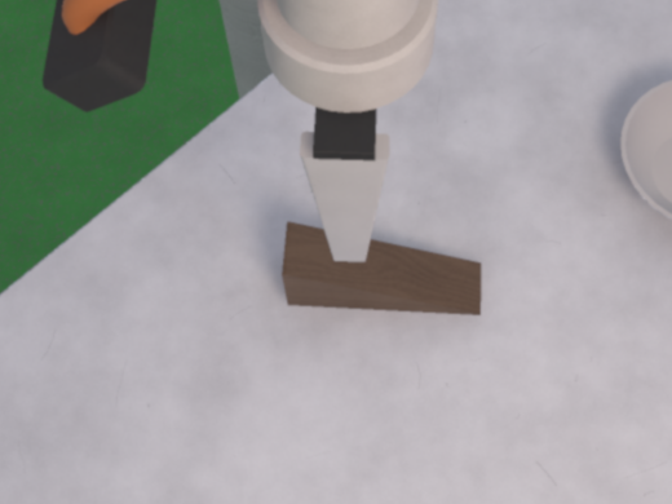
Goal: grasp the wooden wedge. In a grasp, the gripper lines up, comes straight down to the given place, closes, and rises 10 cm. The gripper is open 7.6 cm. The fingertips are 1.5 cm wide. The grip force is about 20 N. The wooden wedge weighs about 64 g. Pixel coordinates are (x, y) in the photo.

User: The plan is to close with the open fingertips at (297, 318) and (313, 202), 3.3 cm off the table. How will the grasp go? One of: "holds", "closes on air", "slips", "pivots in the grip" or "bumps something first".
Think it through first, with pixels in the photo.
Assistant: Way in: clear.
The fingers overlap it by 1.5 cm from their tips.
Width at the pads: 3.4 cm
Once gripped, the pads press on it head-on.
Weight: about 64 g
Center of mass: (356, 273), 3.1 cm horizontally from the middle of where it's gripped
The pads can hold that.
Answer: holds
